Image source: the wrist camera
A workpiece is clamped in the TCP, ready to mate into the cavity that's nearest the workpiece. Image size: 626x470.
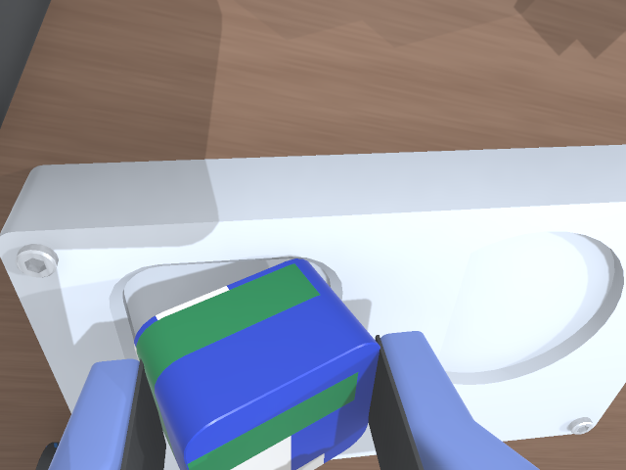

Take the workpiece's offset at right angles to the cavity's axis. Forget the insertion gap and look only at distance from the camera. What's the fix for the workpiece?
Move it away from the camera.

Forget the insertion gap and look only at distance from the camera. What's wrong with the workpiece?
Too close to the camera.

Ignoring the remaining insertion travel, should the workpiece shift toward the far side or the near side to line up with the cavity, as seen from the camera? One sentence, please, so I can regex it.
It should shift toward the far side.

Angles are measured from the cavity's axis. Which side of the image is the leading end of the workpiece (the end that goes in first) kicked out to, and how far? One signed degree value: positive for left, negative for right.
24°

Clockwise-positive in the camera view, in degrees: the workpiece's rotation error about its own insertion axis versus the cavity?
-2°

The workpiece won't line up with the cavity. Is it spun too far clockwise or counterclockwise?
It's spun 2° too far counterclockwise.

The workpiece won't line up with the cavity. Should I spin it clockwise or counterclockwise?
Spin it 2° clockwise.
